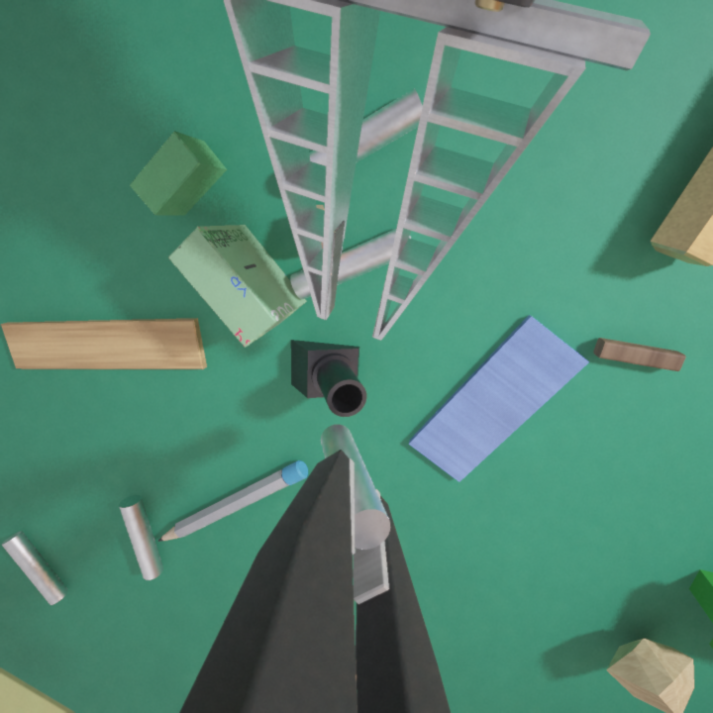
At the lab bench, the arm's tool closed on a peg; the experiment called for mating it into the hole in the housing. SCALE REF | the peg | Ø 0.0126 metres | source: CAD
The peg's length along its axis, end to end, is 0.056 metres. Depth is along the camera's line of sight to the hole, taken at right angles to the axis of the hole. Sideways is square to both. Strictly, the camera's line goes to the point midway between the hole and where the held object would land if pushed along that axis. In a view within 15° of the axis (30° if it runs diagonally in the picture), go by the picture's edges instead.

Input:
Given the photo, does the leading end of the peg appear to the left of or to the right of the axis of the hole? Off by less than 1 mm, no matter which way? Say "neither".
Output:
left
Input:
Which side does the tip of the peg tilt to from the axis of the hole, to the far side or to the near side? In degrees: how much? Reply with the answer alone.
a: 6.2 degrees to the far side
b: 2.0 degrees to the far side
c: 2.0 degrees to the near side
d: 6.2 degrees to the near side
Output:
a
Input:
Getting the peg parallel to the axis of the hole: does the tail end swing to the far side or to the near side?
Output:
far side
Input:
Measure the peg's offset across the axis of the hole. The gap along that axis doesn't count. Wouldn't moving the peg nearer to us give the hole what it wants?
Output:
Yes
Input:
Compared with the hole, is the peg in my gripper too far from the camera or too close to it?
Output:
It's too far from the camera.
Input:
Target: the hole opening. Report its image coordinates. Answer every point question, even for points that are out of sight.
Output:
(347, 398)
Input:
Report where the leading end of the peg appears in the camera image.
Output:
(336, 438)
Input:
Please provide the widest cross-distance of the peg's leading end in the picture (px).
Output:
31 px
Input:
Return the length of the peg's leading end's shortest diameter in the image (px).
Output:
28 px
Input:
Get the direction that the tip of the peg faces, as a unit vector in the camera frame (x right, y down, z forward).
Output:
[-0.20, -0.25, 0.95]
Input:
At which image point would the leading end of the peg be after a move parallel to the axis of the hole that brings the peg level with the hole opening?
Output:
(330, 424)
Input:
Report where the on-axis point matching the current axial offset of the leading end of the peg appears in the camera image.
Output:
(354, 411)
